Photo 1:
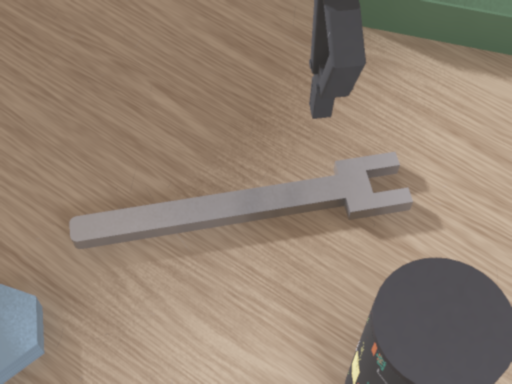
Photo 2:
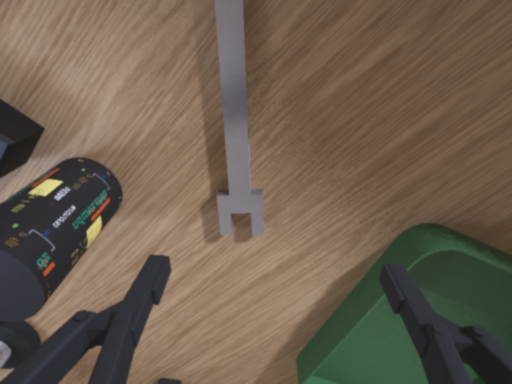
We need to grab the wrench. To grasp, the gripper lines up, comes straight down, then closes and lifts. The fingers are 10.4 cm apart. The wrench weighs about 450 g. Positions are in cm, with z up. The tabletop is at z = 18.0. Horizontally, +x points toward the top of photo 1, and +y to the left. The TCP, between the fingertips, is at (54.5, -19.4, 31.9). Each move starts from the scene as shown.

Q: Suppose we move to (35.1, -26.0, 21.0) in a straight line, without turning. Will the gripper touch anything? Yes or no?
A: Yes

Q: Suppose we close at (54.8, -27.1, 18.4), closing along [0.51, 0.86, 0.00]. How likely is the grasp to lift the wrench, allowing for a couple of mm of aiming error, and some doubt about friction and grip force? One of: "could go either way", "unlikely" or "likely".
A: unlikely

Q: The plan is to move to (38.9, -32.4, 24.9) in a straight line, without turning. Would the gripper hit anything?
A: Yes

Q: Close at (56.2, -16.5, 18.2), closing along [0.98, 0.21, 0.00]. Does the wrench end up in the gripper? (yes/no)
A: no

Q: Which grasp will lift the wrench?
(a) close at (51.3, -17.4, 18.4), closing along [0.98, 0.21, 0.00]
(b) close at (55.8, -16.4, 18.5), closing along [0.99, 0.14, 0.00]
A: (a)
